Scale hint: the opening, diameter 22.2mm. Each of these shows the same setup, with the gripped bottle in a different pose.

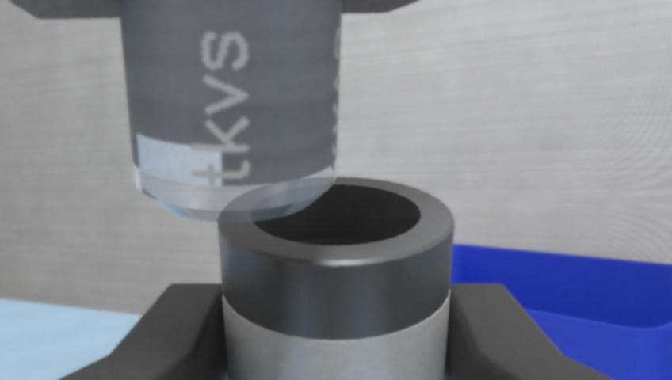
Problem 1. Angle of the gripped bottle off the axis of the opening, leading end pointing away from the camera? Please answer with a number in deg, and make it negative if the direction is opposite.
1.1

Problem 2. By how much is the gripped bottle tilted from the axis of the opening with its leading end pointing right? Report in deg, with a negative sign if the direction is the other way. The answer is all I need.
-1.7

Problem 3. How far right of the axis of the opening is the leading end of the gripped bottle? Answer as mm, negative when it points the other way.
-11.3

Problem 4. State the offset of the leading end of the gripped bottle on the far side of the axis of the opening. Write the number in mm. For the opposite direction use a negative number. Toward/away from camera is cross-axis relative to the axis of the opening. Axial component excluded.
-12.2
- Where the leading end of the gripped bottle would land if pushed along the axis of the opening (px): [242, 253]
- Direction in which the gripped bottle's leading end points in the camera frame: [-0.03, 0.94, 0.34]
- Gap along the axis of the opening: 7.2 mm

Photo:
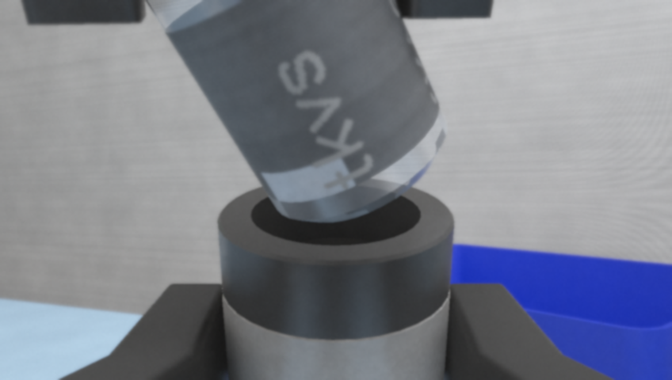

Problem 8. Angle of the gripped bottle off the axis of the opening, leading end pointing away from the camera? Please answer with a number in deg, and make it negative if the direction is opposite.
10.9

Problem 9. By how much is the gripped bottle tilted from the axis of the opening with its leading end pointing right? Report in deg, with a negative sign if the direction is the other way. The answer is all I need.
26.0

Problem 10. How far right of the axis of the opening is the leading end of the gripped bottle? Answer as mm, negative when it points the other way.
3.5

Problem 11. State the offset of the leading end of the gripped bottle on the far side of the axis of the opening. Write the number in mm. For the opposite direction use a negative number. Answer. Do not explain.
-10.0
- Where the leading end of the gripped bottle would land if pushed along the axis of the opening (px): [364, 242]
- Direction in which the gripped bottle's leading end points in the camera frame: [0.44, 0.78, 0.44]
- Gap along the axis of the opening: 8.3 mm

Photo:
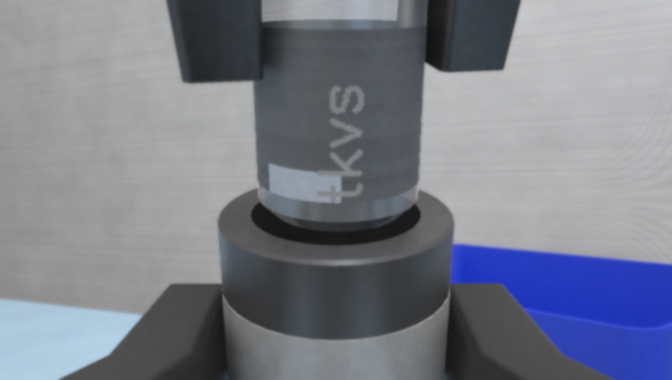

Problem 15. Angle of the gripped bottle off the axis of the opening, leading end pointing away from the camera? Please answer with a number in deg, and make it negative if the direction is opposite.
-0.1

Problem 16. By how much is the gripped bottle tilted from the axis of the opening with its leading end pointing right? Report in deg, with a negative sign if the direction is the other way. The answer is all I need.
-0.1

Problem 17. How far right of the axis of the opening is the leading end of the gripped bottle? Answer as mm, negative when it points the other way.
0.3

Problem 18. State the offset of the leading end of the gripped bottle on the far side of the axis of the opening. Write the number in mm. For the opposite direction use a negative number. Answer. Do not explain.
0.1
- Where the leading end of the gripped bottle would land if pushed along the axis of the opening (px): [338, 210]
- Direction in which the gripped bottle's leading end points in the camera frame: [0.00, 0.95, 0.32]
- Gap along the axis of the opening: 0.5 mm

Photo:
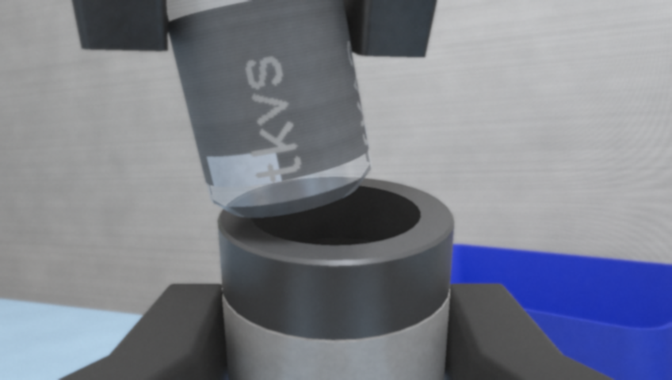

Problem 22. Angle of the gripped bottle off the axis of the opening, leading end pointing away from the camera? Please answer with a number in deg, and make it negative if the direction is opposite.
-5.2

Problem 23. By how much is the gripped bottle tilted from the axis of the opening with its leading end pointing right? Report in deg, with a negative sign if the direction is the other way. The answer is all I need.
10.5

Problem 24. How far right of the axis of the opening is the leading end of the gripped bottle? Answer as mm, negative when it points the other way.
-5.3

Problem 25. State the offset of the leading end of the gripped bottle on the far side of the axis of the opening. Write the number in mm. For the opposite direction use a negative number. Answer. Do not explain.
-1.6
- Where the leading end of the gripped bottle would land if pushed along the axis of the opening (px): [295, 215]
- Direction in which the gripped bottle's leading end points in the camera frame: [0.19, 0.95, 0.24]
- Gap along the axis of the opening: 2.8 mm

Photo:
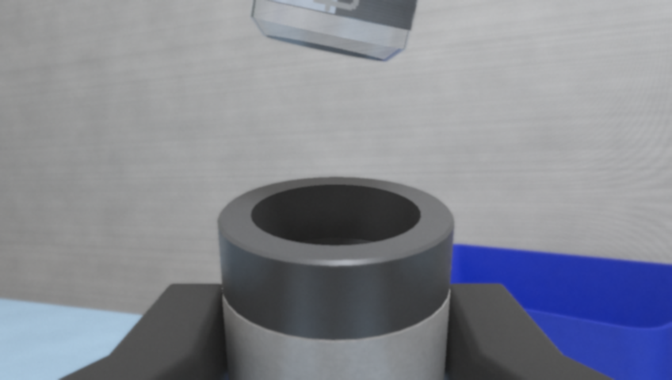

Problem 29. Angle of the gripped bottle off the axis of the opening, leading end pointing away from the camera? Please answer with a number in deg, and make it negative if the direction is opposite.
-2.9

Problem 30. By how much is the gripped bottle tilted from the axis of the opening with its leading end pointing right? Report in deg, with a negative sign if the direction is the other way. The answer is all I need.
-11.6

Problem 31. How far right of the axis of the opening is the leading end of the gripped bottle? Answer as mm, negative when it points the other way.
-1.3

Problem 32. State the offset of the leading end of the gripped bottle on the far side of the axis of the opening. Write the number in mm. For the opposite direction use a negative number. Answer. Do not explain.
6.5
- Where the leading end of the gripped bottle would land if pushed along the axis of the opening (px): [326, 194]
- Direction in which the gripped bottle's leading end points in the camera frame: [-0.20, 0.94, 0.27]
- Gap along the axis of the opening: 20.3 mm

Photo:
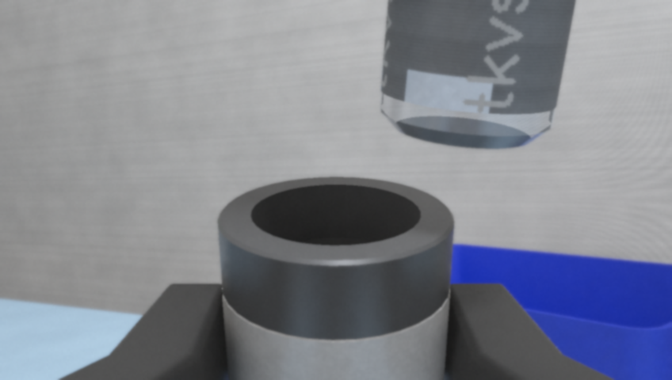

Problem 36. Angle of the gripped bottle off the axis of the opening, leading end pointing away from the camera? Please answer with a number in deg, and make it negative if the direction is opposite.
0.0

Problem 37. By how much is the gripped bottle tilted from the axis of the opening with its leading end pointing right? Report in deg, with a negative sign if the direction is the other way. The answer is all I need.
-3.5

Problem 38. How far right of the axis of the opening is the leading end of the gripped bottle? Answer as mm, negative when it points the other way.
15.5
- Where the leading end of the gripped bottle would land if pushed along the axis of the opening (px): [455, 214]
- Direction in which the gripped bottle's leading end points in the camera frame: [-0.06, 0.94, 0.33]
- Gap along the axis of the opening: 11.1 mm
